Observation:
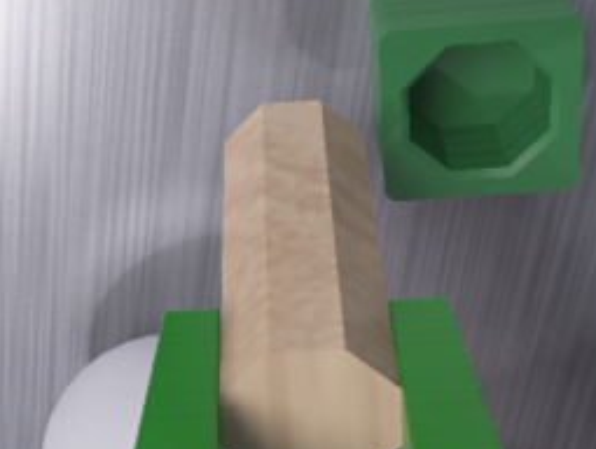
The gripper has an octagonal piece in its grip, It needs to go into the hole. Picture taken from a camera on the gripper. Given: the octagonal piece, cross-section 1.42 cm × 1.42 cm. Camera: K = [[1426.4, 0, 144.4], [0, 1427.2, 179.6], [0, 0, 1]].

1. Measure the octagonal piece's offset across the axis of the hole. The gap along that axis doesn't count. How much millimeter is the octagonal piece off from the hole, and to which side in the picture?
20 mm to the left
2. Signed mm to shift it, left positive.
-20 mm
